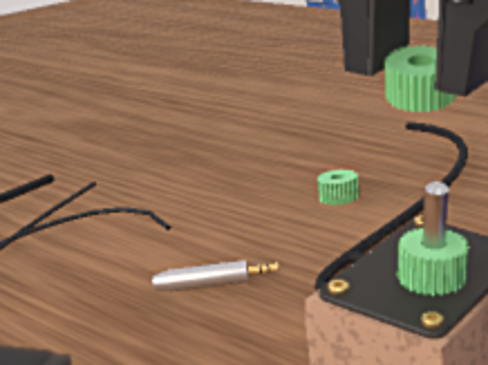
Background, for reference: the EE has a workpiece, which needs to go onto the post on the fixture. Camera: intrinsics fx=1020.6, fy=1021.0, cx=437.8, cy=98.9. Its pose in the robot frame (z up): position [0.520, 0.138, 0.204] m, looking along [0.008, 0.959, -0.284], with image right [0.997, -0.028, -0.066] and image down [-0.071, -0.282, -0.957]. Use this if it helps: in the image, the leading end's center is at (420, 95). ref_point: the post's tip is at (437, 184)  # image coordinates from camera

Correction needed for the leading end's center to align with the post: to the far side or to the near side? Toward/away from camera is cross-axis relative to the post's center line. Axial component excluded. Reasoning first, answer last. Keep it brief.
Leading end at (420, 95), post at (437, 184)
Gap along the axis ≈ 24.8 mm
Pushed straight on, it lands at (417, 169)
Its miss has a component of 14.5 px to the far side
Scale that way ≈ 1.34 px/mm
Offset = 14.5 / 1.34 = 10.8 mm
Answer: Near side
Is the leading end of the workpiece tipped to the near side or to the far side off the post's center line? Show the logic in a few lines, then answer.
Leading end at (420, 95)
10 mm back along its center line: (420, 66)
If it were straight, that would be at (422, 64)
The difference has a component of 1.5 px to the near side
At about 1.04 px/mm, that's 1.5 / 1.04 = 1.4 mm
Its back end leans asin(1.4 / 10) = 8° that way, so its leading end points to the far side
Answer: Far side
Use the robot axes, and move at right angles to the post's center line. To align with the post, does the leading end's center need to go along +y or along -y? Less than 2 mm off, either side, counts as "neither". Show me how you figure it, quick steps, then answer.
Move right ≈ 6.3 mm, along [0.99, -0.04, -0.12]
Move to the far side ≈ -10.8 mm, along [0.04, 1.00, 0.06]
y: 6.3 × -0.04 + -10.8 × 1.0 = -11.1 mm
Answer: -y
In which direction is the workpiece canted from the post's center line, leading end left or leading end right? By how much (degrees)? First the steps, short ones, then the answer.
Leading end at (420, 95)
10 mm back along its center line: (420, 66)
If it were straight, that would be at (422, 64)
The difference has a component of 1.4 px left
At about 3.29 px/mm, that's 1.4 / 3.29 = 0.4 mm
Its back end leans asin(0.4 / 10) = 2° that way, so its leading end points right
Answer: 2° right
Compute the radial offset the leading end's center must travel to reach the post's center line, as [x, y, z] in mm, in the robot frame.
[5.8, -11.0, -1.4]
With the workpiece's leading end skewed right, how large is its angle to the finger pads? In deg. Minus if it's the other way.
-1
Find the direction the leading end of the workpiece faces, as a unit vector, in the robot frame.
[-0.07, 0.21, -0.98]
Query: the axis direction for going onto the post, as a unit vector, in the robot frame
[-0.11, 0.07, -0.99]
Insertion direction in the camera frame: [-0.05, 0.94, 0.34]
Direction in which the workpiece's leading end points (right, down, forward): [-0.01, 0.88, 0.47]
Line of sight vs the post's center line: 65°
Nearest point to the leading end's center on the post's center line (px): (441, 109)
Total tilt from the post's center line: 8°
